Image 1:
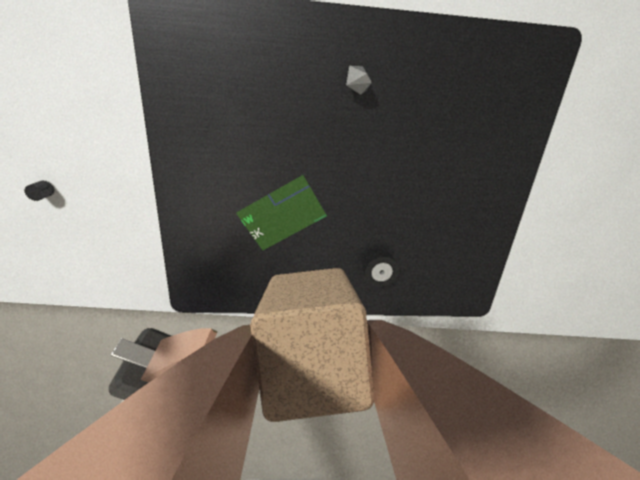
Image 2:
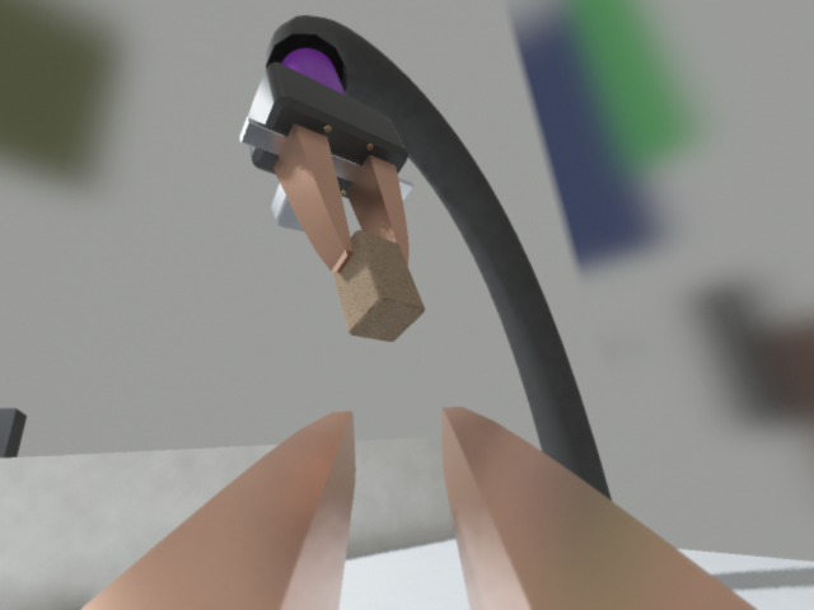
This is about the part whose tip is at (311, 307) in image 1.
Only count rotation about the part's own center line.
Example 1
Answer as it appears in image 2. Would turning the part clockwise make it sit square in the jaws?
No

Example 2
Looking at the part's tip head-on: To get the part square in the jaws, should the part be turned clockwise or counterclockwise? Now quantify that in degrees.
Counterclockwise, 4°

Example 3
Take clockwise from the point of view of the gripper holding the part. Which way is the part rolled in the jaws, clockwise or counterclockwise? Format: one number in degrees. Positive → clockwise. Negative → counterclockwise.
-4

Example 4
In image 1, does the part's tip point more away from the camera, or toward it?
Away
